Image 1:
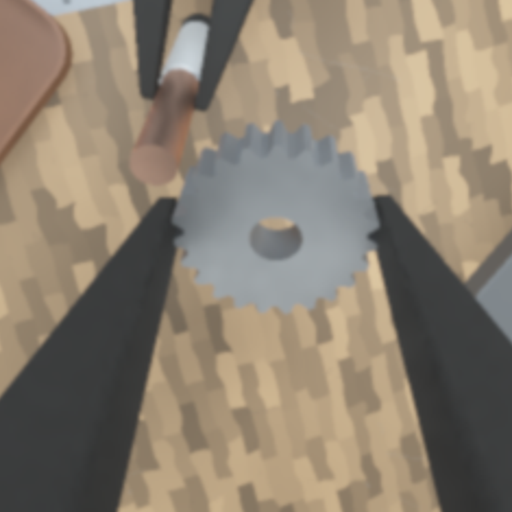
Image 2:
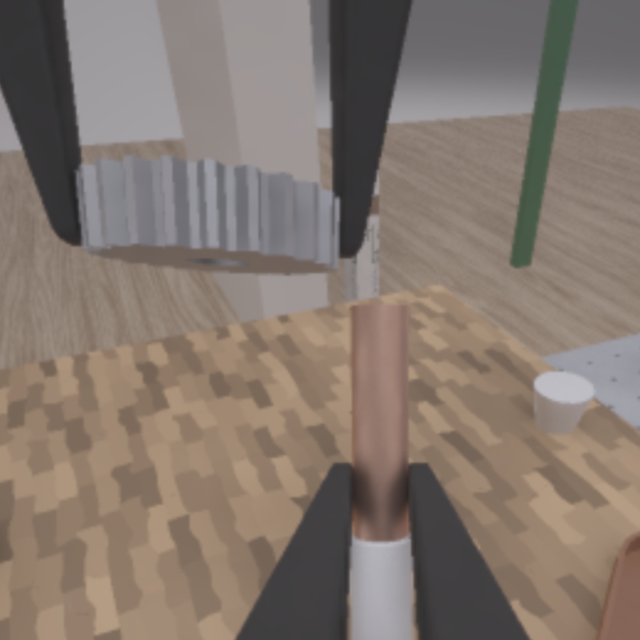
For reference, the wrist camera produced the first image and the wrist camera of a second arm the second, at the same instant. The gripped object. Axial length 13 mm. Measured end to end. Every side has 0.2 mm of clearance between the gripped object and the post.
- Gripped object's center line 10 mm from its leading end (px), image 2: x=216, y=208
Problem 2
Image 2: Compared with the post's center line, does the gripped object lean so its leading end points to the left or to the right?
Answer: Left
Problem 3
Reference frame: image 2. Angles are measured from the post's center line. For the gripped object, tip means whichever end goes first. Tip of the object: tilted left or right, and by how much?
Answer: Left by 1.9°
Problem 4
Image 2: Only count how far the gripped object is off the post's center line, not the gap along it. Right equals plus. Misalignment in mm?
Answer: -32.2 mm
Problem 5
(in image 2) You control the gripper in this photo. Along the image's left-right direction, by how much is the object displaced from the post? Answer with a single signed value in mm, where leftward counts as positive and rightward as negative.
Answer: +32.2 mm
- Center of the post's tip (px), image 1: x=153, y=165
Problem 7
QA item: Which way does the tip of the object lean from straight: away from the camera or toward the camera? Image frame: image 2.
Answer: The tip leans 3.8° away from the camera.
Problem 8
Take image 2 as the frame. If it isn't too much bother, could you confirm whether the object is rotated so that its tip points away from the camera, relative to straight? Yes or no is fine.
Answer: Yes
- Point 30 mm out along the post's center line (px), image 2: x=378, y=146
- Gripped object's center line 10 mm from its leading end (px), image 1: x=276, y=232
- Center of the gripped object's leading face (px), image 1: x=276, y=209
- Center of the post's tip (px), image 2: x=379, y=307
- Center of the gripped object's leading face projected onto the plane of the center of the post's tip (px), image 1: x=276, y=190
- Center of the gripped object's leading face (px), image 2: x=218, y=262
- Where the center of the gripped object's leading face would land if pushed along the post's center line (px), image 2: x=221, y=306
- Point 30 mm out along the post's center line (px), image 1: x=127, y=243
